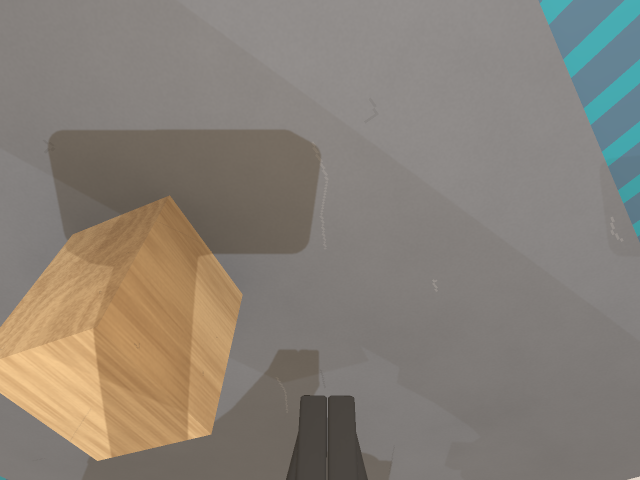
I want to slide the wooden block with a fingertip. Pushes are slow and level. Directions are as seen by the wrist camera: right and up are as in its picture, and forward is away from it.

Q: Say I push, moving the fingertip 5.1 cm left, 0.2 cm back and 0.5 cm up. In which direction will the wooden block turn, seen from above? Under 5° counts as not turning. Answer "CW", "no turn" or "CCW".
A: CW

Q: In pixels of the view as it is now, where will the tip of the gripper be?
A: (125, 402)

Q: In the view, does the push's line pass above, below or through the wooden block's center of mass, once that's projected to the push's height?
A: Below it
